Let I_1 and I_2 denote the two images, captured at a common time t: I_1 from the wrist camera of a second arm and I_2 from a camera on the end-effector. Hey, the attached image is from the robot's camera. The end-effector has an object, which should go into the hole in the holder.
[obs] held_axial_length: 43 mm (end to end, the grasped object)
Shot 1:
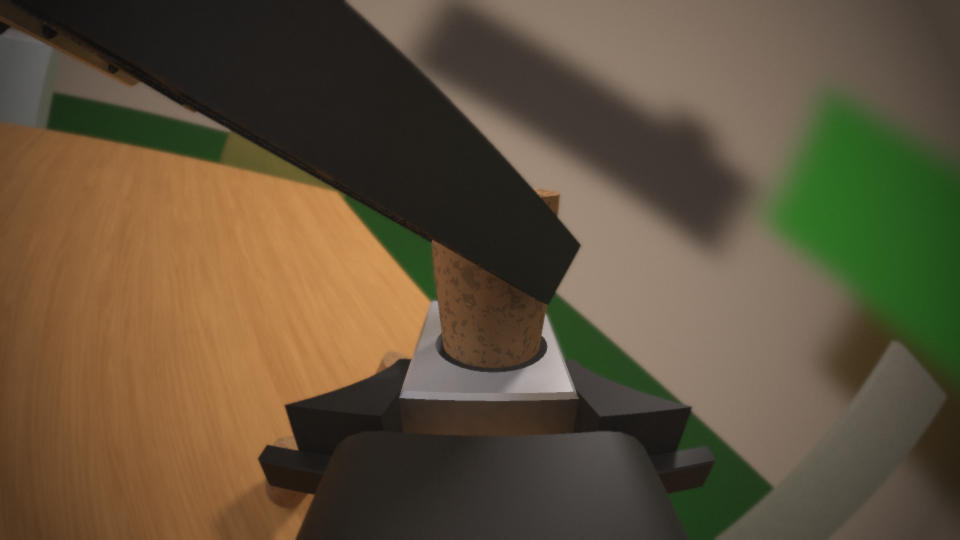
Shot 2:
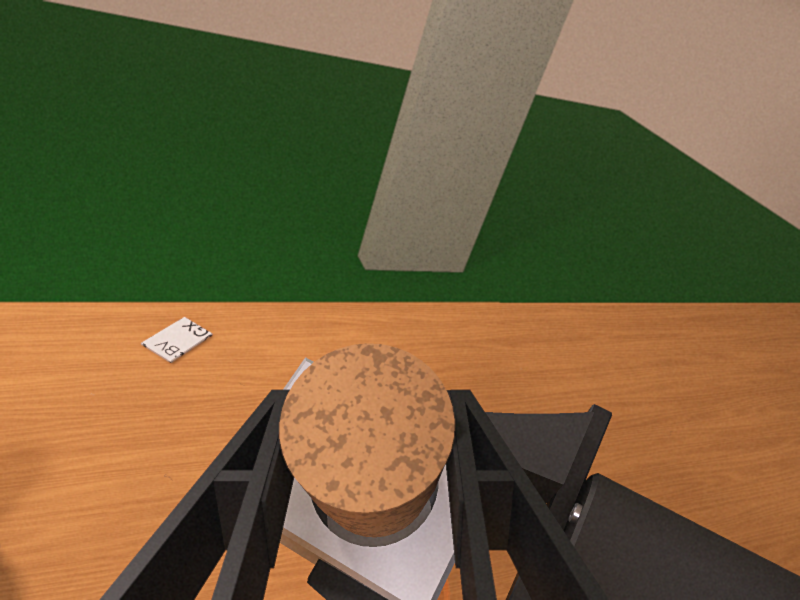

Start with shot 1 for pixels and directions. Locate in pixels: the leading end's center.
[491, 342]

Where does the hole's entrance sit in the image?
[491, 342]

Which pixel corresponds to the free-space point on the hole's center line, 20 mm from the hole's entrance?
[493, 277]

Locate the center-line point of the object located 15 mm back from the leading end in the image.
[492, 294]

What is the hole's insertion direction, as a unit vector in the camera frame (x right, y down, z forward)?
[-0.01, 0.96, 0.29]

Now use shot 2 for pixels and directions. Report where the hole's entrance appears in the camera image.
[374, 478]

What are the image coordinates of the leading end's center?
[375, 479]

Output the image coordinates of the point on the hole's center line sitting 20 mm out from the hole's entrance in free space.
[370, 455]

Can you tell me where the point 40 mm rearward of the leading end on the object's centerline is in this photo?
[367, 427]

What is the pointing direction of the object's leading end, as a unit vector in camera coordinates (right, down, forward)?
[0.00, 0.50, 0.87]

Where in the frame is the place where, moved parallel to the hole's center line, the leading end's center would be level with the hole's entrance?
[375, 479]

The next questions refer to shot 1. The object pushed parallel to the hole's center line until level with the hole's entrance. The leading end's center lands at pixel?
[491, 343]

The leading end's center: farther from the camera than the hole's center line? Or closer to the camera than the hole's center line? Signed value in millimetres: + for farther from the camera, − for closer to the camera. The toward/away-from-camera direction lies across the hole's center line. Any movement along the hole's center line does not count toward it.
-0.4

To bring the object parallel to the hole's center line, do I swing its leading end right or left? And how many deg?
0.0°
